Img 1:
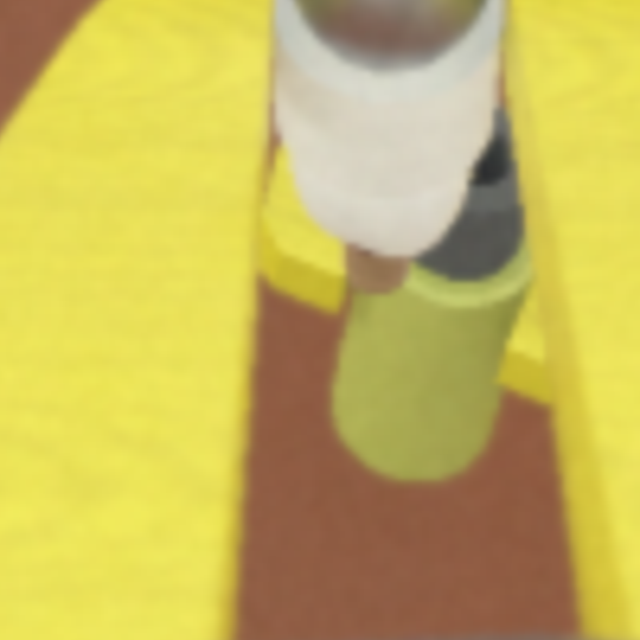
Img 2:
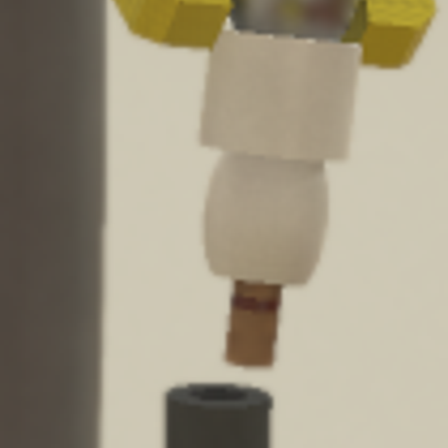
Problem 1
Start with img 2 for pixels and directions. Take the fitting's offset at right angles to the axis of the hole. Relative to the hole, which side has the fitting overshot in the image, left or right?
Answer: Right

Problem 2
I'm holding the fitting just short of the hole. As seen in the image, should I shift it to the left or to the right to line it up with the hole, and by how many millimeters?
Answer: To the left, 2 mm

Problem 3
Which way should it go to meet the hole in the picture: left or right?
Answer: Left

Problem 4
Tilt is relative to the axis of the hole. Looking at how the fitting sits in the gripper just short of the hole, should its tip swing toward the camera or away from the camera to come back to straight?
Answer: Its tip should swing 2° away from the camera.

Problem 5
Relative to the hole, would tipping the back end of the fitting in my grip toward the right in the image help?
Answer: No

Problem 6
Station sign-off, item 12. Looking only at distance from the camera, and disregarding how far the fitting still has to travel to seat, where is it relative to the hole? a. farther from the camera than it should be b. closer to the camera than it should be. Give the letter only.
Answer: a

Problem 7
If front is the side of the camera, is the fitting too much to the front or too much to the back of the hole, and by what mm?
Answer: Too much to the back, 11 mm.

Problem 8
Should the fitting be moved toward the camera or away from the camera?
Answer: toward the camera
